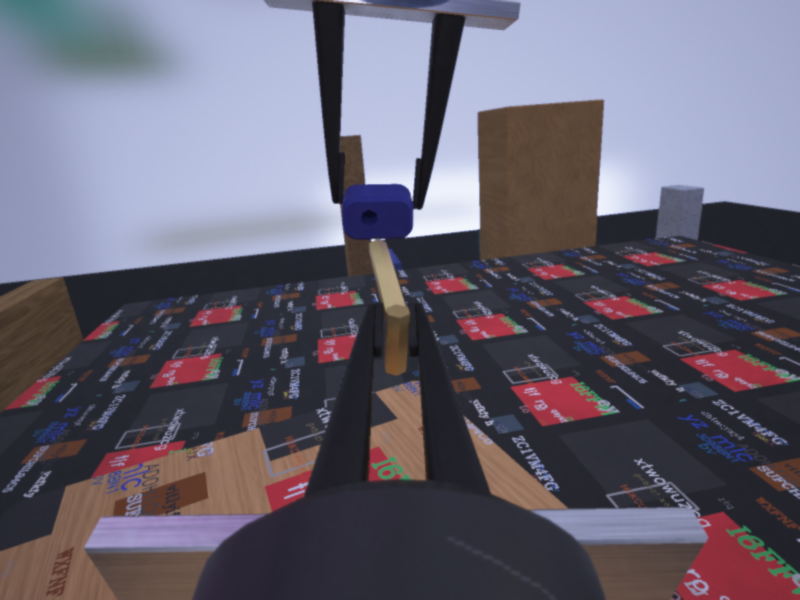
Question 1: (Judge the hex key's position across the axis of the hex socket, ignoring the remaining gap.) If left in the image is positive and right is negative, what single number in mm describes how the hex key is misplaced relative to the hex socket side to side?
-3.2 mm
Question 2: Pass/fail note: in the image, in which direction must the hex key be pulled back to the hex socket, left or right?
Left
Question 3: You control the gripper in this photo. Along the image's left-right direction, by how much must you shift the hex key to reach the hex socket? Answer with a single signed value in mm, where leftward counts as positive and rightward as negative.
+3.2 mm
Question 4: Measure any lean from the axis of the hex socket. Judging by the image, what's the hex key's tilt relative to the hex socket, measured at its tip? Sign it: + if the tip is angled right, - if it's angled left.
-6°
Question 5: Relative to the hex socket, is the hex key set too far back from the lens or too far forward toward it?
Too far back from the lens, 1.4 mm.
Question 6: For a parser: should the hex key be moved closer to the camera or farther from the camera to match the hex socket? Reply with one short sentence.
It should be moved closer to the camera.
